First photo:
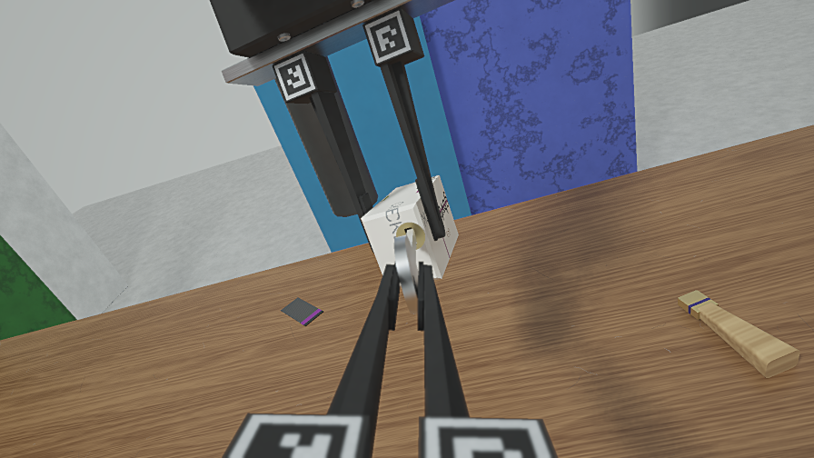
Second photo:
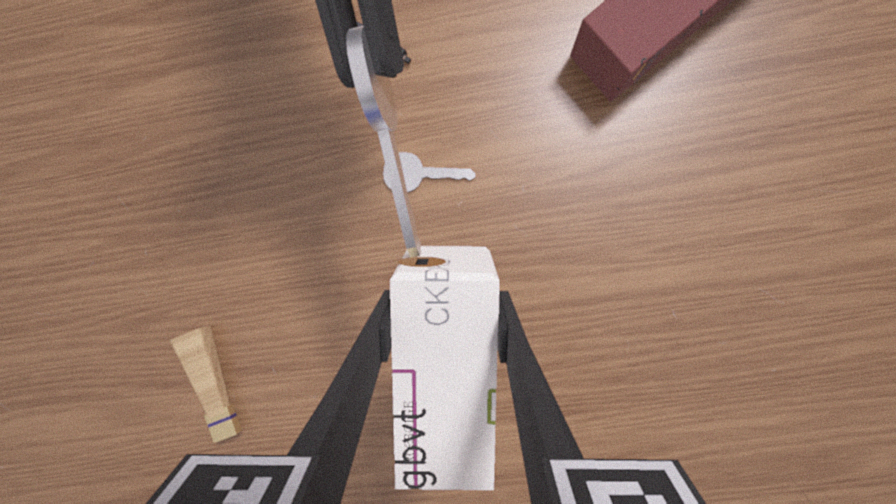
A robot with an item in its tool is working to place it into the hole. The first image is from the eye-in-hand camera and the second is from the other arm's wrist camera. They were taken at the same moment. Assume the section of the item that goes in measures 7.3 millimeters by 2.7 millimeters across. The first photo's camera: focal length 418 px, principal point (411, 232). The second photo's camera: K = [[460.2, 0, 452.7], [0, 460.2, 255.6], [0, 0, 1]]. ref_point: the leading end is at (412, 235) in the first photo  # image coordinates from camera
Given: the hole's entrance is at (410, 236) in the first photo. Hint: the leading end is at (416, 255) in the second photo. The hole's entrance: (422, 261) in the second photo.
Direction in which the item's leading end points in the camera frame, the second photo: [0.21, 0.96, 0.20]
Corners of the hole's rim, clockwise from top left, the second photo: (417, 258), (429, 258), (427, 265), (414, 265)
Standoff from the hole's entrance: 2 mm
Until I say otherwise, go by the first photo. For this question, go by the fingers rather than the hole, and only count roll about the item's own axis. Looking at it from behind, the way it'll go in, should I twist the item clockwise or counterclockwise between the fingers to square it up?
clockwise
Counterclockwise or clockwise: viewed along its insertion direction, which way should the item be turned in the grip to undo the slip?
It should be turned clockwise in the grip.
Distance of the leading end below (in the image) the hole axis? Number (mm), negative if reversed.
-1
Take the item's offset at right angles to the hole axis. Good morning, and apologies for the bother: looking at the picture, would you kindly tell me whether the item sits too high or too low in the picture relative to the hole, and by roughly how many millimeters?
Too high, by 1 mm
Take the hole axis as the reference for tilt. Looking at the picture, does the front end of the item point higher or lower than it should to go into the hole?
lower
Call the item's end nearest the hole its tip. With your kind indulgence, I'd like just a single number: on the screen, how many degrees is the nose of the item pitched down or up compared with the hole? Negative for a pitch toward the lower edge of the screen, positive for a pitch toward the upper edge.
-4°
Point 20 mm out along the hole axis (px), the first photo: (398, 253)
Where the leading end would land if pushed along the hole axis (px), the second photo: (416, 262)
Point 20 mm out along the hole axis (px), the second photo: (421, 188)
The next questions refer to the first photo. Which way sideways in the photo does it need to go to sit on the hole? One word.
left
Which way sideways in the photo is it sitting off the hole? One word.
right
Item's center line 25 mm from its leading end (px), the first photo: (411, 254)
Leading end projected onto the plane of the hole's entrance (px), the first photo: (413, 234)
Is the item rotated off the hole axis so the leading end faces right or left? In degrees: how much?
12° left
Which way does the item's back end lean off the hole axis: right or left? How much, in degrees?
12° right
